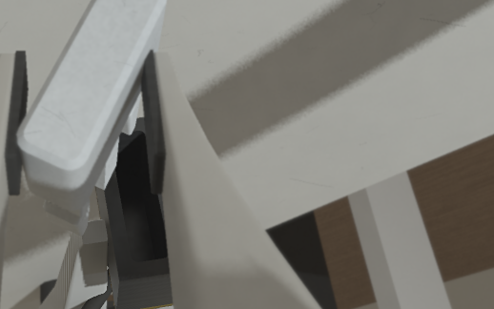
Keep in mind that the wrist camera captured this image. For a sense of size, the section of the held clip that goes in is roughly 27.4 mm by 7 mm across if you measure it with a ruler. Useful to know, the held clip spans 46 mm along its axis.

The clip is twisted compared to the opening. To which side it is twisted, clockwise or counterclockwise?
Clockwise
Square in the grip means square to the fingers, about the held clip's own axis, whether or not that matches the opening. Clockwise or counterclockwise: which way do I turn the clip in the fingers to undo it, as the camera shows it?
counterclockwise
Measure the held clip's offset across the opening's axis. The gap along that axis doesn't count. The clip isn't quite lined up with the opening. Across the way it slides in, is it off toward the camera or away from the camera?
toward
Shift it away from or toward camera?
Away
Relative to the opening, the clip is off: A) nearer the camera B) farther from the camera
A
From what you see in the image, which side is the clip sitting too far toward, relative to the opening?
The left
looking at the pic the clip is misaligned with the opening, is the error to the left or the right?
to the left
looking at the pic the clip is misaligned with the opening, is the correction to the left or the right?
to the right
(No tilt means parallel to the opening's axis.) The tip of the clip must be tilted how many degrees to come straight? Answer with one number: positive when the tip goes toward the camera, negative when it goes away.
+4°
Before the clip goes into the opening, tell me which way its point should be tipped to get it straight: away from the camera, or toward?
Toward
